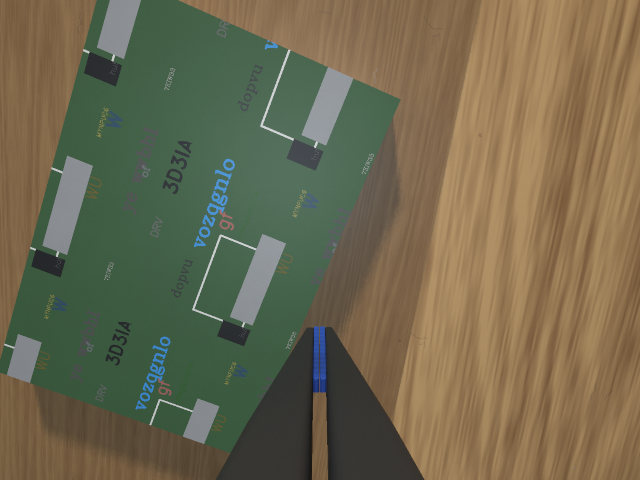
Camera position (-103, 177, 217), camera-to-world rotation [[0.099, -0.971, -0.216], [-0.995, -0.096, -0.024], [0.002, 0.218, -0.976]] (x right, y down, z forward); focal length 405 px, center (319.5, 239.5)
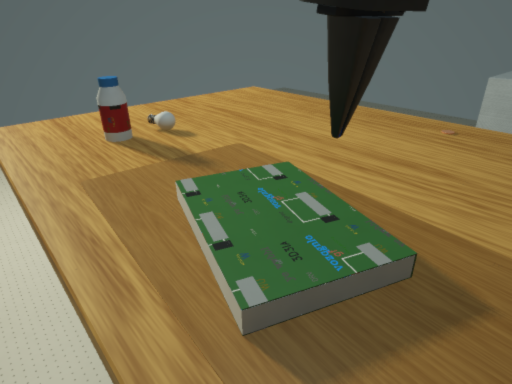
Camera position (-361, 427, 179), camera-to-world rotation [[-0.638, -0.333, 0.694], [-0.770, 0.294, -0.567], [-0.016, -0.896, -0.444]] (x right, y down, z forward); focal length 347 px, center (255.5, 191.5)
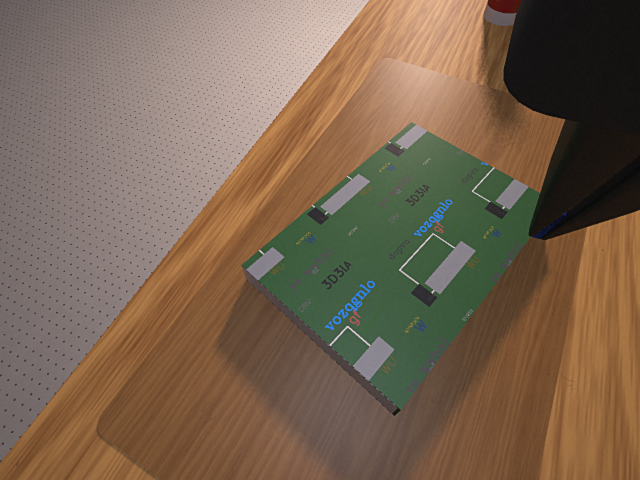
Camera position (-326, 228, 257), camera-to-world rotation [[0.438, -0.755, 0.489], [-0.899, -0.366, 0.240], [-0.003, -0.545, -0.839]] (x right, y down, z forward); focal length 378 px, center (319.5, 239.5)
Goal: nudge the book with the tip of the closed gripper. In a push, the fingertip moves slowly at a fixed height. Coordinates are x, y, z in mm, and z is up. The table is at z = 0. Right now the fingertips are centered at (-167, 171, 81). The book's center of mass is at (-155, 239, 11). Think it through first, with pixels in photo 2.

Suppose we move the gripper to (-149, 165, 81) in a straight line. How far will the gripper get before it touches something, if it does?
Path of the gripper's tip: (336, 136) to (325, 131)
Height above the table: 81 mm to 81 mm
Nothing is in the way.
Answer: All the way
